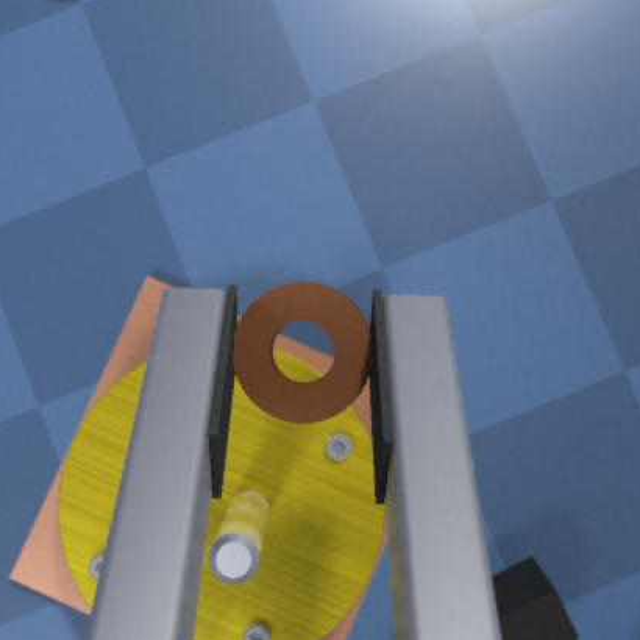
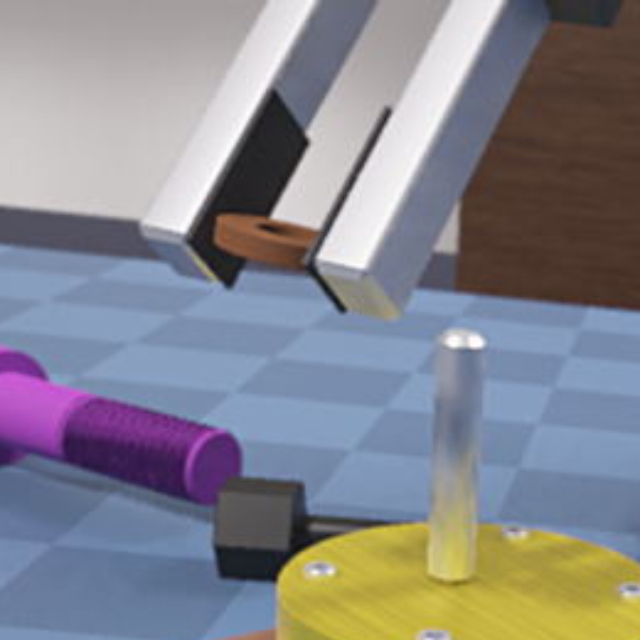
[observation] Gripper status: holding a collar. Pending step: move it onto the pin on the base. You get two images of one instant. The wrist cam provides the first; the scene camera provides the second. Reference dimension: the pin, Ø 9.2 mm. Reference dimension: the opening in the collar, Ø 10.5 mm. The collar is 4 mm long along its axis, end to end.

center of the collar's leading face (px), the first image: (304, 350)
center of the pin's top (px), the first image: (233, 560)
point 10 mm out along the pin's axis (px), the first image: (229, 574)
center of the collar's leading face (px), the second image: (283, 255)
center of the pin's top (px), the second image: (461, 333)
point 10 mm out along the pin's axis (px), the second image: (464, 281)
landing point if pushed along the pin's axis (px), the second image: (283, 355)
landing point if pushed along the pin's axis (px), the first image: (304, 349)
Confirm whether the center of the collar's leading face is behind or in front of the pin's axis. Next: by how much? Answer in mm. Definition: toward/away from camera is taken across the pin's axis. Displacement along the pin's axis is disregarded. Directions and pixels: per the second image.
in front, 25 mm
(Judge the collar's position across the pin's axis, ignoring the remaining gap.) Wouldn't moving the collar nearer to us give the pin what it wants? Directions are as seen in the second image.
No
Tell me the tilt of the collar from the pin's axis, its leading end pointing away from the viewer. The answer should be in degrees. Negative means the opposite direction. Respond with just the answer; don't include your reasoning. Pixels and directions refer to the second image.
-1
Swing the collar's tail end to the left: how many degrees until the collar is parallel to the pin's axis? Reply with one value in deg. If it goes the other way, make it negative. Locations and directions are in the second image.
+8
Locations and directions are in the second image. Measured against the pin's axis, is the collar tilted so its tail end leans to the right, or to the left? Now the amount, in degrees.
right, 8°
